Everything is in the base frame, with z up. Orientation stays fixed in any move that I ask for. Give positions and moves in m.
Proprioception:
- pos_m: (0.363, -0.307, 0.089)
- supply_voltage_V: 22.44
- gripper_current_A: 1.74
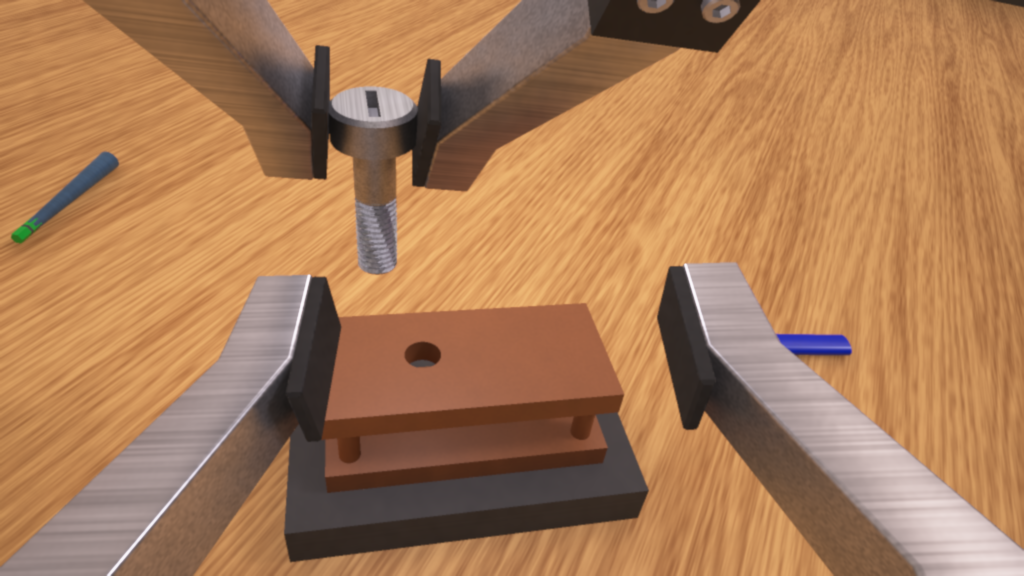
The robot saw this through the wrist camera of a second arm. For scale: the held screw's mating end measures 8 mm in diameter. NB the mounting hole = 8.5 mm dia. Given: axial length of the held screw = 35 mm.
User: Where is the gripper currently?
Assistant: (0.363, -0.307, 0.089)
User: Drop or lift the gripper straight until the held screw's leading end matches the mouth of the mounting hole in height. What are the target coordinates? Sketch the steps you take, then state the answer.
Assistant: Now at (0.363, -0.307, 0.089)
Move by (0.000, 0.000, -0.027)
x: 0.363 + 0.000 = 0.363
y: -0.307 + 0.000 = -0.307
z: 0.089 - 0.027 = 0.062
Final answer: (0.363, -0.307, 0.062)
